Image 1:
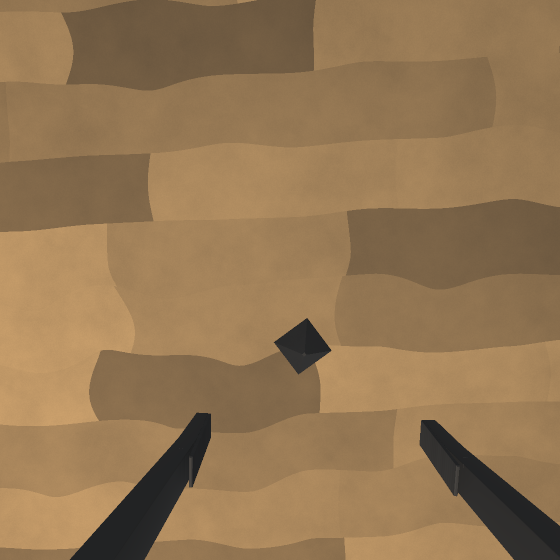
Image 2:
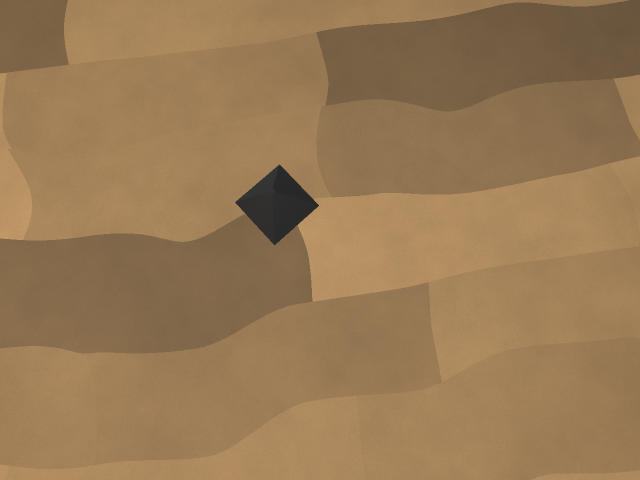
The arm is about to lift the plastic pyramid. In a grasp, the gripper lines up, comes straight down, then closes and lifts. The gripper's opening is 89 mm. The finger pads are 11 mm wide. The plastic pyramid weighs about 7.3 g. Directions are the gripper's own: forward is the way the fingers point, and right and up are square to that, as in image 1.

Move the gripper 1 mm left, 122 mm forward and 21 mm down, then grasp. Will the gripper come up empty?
Yes
